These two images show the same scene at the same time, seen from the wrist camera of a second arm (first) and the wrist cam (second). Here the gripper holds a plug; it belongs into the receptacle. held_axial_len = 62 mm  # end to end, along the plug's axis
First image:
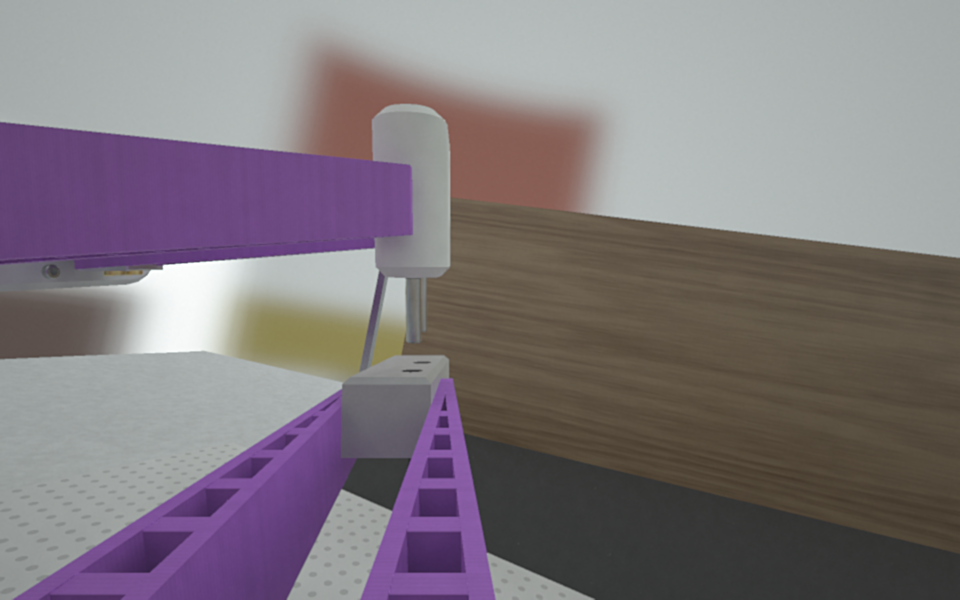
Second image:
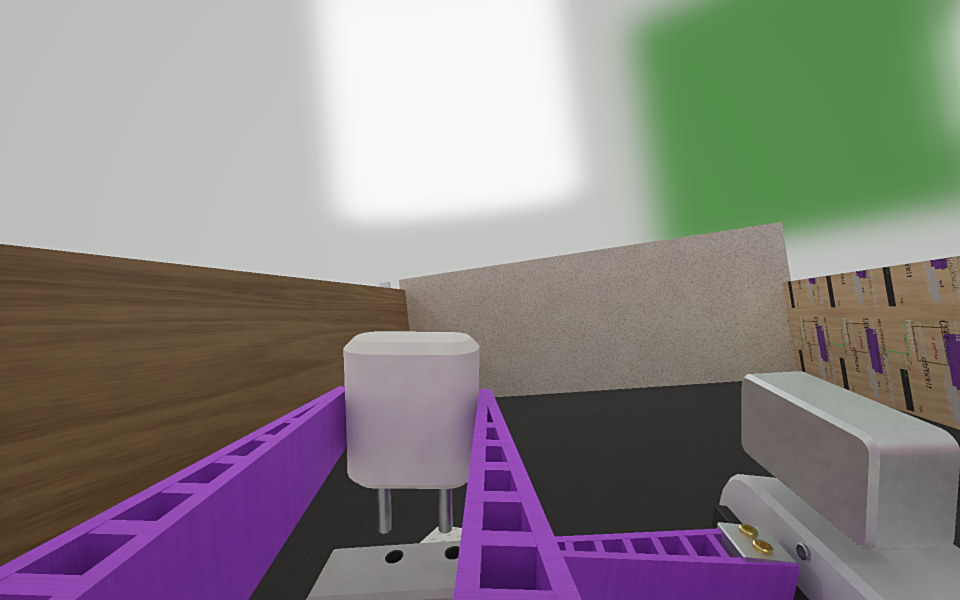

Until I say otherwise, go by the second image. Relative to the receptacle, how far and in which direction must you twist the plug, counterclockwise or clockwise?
Twist it 3° clockwise.

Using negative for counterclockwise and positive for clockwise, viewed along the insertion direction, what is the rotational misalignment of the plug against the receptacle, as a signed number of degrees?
-3°

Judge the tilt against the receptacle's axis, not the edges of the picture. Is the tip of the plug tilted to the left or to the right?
The tip is tilted to the left.

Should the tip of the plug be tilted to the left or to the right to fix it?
The tip should be tilted to the right.

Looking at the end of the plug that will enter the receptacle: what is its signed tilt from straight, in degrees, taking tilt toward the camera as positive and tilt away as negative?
-2°

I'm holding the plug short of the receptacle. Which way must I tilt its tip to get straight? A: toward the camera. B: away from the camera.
A

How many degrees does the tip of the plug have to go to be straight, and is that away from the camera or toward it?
2°, toward the camera

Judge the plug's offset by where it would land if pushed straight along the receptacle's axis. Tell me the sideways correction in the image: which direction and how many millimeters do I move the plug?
Right, 1.6 mm

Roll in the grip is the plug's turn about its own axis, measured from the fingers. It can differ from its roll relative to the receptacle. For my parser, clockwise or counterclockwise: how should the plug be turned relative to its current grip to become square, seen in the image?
clockwise
